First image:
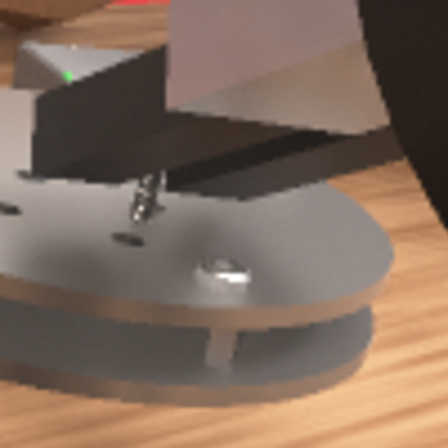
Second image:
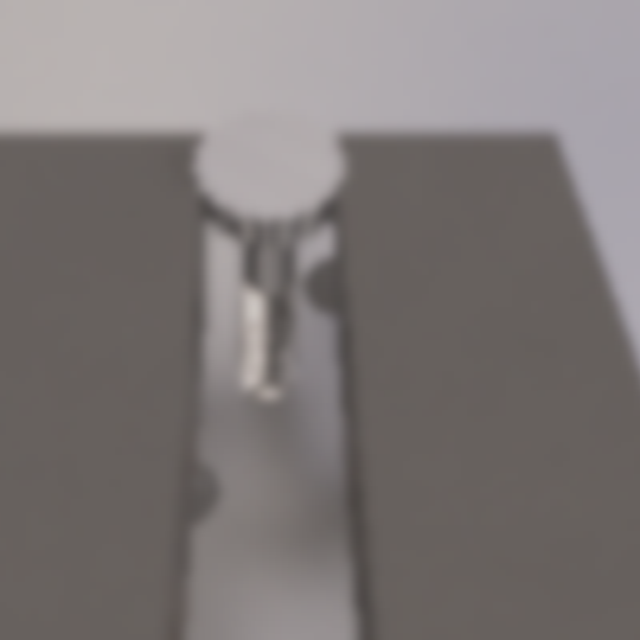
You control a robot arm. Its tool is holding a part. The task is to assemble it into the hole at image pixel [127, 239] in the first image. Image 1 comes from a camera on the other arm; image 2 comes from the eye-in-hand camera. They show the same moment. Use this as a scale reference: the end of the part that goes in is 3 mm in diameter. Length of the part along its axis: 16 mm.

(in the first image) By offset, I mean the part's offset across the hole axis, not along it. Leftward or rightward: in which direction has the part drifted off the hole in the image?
Rightward
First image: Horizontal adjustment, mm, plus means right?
-1.0 mm
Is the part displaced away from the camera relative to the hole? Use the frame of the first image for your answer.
Yes
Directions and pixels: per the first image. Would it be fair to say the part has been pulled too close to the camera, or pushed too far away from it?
pushed
